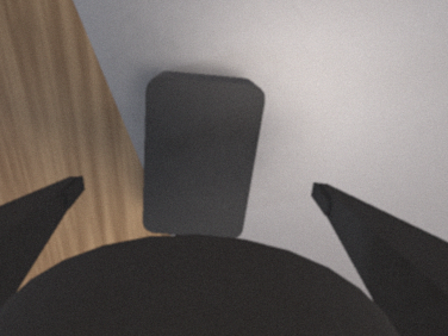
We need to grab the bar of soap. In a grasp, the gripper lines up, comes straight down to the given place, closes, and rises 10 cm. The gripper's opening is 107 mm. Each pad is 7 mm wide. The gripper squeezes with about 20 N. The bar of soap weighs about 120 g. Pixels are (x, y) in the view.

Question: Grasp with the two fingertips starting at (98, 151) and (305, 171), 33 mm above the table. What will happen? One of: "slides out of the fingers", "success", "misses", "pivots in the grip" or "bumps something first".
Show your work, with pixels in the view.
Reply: Way in: clear.
Between the pads: nothing. They close 6 mm short of it.
Answer: misses
